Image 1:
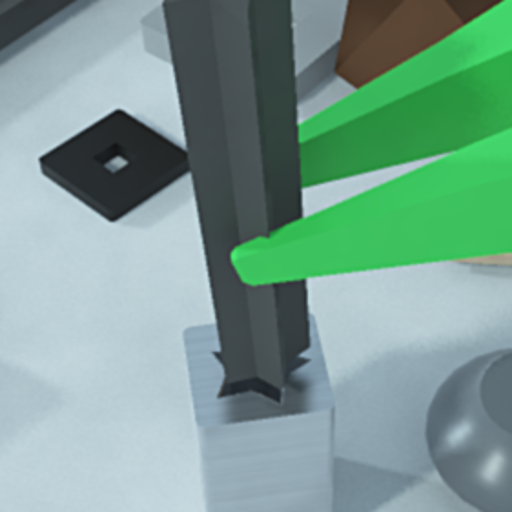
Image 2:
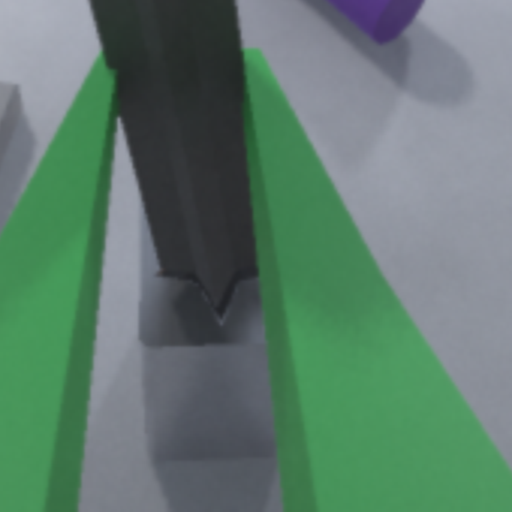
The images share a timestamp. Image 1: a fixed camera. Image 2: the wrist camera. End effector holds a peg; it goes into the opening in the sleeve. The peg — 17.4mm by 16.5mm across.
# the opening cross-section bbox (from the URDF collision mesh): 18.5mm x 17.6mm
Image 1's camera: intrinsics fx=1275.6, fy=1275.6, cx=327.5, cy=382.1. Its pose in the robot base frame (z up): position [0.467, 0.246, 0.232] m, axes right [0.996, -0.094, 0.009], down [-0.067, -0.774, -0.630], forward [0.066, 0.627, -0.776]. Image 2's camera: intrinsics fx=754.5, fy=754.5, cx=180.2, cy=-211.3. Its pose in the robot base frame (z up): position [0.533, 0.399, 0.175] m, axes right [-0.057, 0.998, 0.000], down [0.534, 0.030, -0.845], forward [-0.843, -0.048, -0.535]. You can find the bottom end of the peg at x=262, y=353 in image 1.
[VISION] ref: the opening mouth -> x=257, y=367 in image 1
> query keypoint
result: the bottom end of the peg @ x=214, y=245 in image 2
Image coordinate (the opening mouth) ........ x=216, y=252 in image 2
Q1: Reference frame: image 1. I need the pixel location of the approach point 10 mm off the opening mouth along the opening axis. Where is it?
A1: x=255, y=332
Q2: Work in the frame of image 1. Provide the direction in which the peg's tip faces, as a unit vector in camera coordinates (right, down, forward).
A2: [0.02, 0.52, 0.86]
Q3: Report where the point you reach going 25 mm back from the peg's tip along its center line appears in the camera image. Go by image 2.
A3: x=194, y=145
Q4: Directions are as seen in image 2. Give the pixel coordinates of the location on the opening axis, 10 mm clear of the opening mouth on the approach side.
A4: x=218, y=219
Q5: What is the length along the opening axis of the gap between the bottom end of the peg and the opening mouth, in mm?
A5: 4.3
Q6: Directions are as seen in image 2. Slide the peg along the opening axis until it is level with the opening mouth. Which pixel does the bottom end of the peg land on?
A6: x=213, y=259
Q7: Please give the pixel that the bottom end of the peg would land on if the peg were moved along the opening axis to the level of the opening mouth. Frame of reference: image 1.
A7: x=263, y=368
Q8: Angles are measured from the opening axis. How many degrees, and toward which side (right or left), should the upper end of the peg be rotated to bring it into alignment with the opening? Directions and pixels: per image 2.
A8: 8° to the right
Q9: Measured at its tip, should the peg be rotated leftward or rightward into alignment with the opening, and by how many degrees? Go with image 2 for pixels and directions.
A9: Leftward, 8°
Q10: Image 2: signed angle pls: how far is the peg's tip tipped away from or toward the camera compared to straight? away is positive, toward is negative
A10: -2°
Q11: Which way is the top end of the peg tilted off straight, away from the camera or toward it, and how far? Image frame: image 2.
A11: Away from the camera, 2 degrees
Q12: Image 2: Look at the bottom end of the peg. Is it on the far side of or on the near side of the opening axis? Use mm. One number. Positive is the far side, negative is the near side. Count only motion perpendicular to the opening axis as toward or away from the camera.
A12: -1.1
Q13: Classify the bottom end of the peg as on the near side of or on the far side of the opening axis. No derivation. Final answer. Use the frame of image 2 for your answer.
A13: near side
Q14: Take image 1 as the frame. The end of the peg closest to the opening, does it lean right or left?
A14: It leans right.
